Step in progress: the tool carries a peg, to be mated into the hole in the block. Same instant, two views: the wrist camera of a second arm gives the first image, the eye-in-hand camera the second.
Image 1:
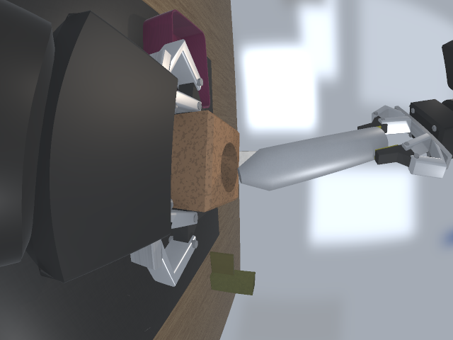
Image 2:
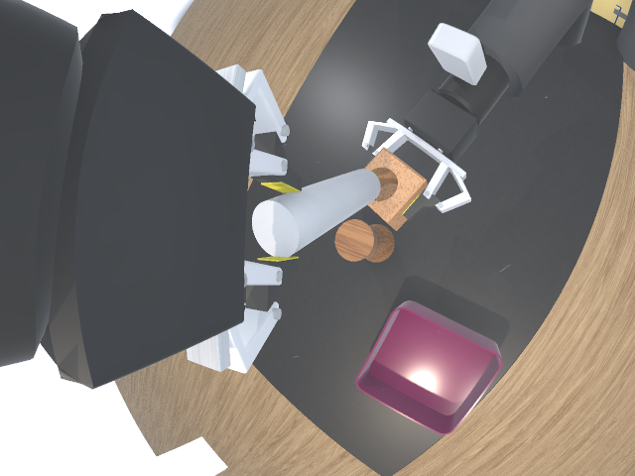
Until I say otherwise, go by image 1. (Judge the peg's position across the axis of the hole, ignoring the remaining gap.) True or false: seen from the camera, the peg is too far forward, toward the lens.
False
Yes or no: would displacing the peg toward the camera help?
Yes
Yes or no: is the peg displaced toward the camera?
No
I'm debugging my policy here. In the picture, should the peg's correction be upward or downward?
Upward
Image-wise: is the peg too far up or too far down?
Too far down
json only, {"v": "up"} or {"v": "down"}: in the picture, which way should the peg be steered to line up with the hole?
{"v": "up"}
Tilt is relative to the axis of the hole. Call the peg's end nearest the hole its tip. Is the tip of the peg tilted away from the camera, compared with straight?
No
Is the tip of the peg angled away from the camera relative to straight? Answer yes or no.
no
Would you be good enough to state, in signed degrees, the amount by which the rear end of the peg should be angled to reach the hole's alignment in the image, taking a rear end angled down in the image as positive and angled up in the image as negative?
+14°
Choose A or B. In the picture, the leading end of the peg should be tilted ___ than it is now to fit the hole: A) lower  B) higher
B
